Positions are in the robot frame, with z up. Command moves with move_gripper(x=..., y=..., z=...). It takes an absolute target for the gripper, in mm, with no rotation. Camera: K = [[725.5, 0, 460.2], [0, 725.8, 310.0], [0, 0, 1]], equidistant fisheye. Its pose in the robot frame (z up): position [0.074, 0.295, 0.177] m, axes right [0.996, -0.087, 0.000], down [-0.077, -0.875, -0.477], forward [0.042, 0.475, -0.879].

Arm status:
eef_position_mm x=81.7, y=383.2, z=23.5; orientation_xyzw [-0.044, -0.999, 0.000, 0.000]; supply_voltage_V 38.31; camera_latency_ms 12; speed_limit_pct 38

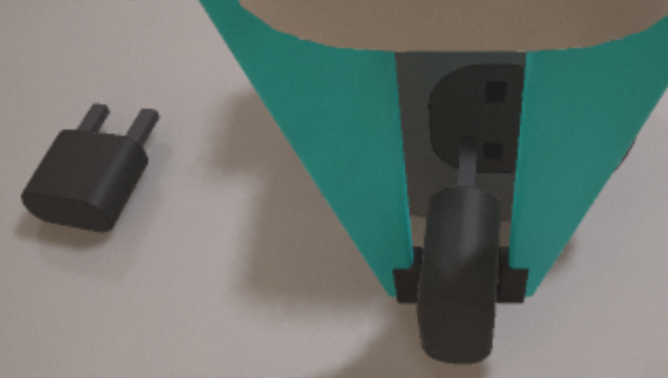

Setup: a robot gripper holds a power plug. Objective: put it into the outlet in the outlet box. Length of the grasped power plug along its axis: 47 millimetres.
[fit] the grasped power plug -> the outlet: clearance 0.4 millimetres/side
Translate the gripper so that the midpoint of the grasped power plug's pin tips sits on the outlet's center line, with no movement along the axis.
move_gripper(x=87.8, y=382.7, z=34.9)
